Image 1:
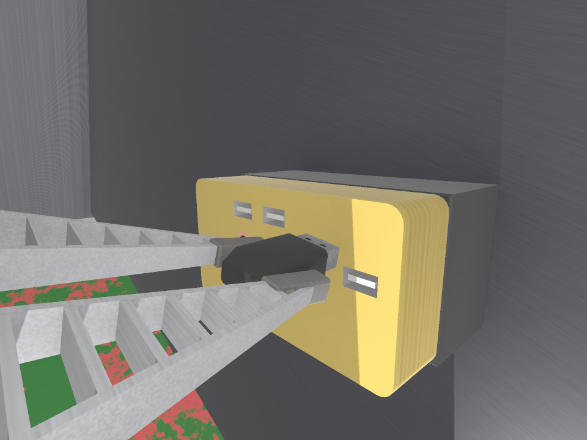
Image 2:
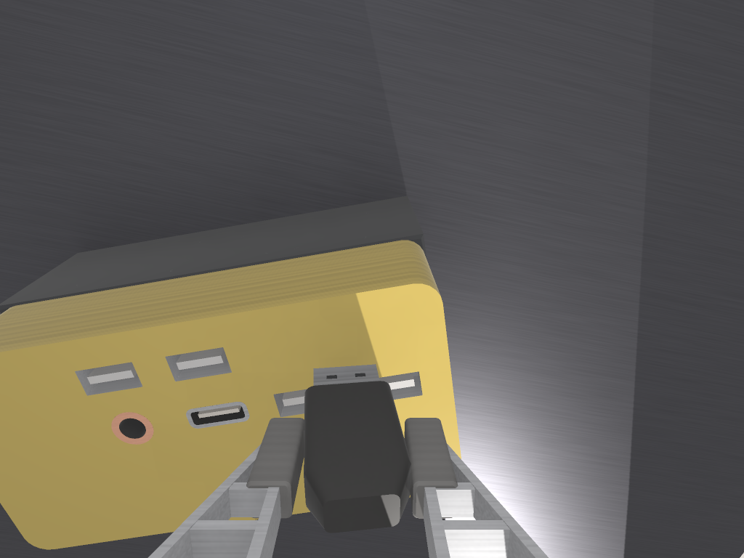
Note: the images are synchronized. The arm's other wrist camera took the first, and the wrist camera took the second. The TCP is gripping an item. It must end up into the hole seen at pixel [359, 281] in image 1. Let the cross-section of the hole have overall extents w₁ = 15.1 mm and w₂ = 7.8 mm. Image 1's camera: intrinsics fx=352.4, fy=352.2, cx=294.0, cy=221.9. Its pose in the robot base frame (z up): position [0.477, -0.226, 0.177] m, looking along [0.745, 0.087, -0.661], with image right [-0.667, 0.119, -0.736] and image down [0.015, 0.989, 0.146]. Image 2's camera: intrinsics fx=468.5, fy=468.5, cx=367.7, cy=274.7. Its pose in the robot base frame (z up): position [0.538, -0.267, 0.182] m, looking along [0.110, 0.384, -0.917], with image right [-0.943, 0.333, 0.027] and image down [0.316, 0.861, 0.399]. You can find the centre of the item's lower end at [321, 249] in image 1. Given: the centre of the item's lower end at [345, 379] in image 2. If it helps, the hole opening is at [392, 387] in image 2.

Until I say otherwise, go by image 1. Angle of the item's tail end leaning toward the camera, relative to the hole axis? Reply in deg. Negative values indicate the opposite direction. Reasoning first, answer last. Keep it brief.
If it were straight, the item would be seen about 45° from end-on
It's seen about 40° from end-on
Its tail end leans 45 - 40 = 5° toward the camera, so its tip points away from the camera
So: +5

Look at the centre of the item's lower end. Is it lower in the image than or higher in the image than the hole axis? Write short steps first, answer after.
Tip at [321, 249], hole at [359, 281]
Gap along the axis ≈ 8.7 mm
Pushed straight in, it lands at [337, 245]
Its miss has a component of 41.9 px up in the image
Scale that way ≈ 2.8 px/mm
Offset = 41.9 / 2.8 = 15.0 mm
So: Higher

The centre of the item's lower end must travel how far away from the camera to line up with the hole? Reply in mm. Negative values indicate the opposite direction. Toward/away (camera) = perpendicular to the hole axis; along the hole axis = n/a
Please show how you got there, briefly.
Image 1: tip at [321, 249], hole at [359, 281]
Image 2: tip at [345, 379], hole at [392, 387]
Let g be the gap along the axis, d the offset away from image 1's camera, and s the offset downward in image 1
s ≈ -14.9 mm
In image 1 it looks 7.6 mm out along the axis: 0.66 g + 0.75 d + 0.07 s = 7.6
In image 2 it looks -11.0 mm across the axis (right is positive): -0.85 d + 0.52 s = -11.0
Solving: g = 8.7 mm, d = 3.8 mm
So: -3.8

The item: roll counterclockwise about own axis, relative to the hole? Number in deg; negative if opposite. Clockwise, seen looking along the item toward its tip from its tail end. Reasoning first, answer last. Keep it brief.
Across its tip, its midline runs from [319, 259] to [323, 239]
Matched to the hole, that would run from [321, 259] to [321, 239]
So it's rolled about 10° clockwise
So: -10

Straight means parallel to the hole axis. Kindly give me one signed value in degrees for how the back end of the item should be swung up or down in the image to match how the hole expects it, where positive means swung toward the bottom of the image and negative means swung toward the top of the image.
-2°

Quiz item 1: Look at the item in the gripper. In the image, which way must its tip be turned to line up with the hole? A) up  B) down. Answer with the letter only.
B

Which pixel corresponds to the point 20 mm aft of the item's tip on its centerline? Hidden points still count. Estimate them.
[281, 263]

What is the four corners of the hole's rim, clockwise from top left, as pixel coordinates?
[343, 266], [378, 277], [377, 298], [342, 285]

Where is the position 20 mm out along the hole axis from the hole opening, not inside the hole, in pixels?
[320, 297]

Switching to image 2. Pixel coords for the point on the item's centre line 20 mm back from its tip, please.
[352, 436]

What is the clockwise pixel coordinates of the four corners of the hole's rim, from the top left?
[362, 380], [419, 371], [422, 395], [367, 403]

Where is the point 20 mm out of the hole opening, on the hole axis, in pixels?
[399, 442]

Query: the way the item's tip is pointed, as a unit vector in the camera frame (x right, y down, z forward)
[-0.12, -0.37, 0.92]

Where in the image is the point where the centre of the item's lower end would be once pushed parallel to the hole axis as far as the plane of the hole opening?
[345, 358]

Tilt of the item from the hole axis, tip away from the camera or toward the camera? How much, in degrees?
Away, 1°
